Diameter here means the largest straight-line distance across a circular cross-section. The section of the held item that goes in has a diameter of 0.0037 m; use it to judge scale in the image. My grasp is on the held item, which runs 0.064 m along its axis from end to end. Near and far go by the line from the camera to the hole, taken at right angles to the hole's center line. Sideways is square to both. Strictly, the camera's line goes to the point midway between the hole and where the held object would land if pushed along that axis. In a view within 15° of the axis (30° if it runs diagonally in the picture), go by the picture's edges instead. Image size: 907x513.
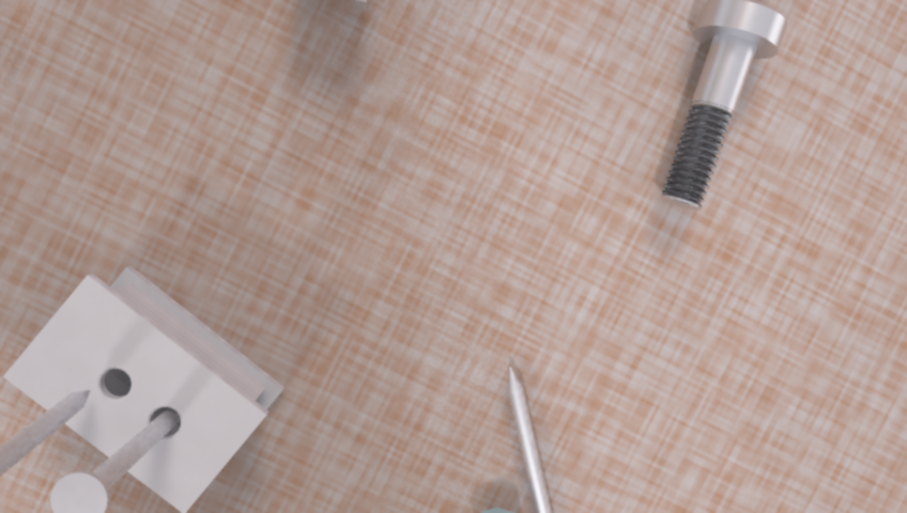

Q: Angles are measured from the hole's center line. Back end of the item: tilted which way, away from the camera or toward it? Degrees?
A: Away from the camera, 7°
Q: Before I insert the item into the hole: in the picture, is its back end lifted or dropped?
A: Dropped
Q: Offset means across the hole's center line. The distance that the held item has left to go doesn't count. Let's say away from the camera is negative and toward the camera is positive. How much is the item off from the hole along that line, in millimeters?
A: -4 mm
